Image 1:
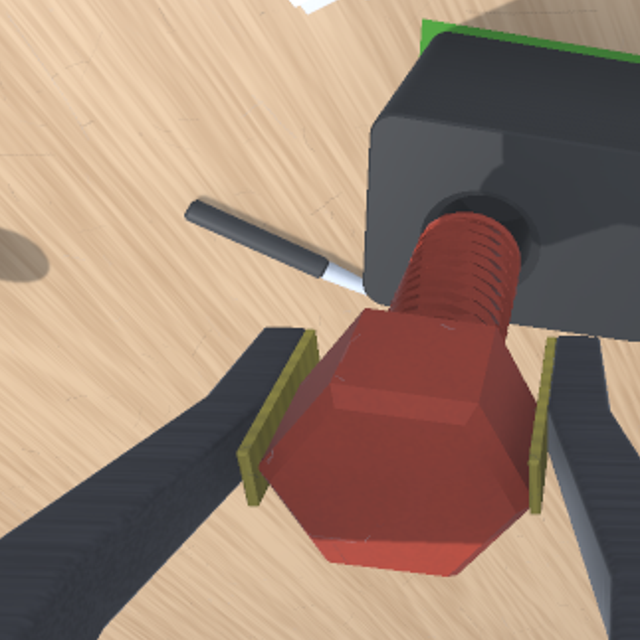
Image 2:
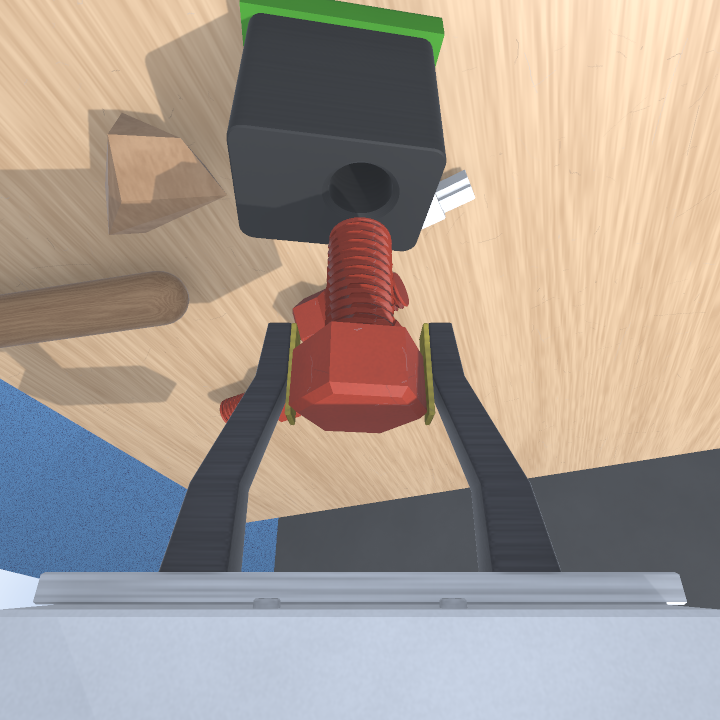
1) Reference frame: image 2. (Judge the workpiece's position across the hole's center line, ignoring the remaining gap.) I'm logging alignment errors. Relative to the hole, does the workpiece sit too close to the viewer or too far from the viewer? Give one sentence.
It sits too far from the viewer.
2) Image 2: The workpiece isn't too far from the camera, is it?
Yes, it is.
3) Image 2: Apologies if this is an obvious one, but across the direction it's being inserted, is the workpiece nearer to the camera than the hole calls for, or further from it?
further
